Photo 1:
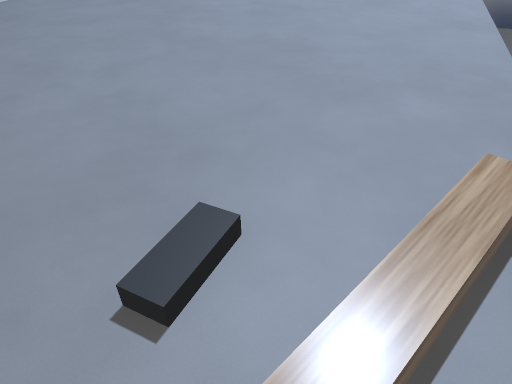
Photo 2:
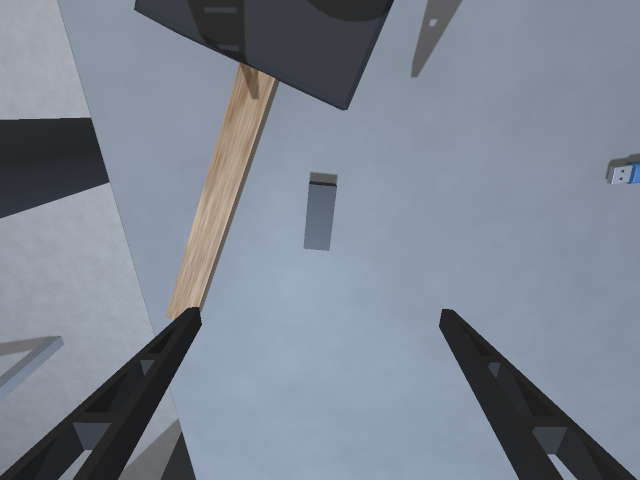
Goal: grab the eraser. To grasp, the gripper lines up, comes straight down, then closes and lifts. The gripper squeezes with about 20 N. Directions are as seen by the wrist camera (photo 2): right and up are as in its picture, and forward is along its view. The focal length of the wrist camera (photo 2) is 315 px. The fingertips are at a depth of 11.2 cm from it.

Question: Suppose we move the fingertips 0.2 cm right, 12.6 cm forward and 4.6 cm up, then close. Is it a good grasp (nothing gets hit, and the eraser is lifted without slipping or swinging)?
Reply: Yes.
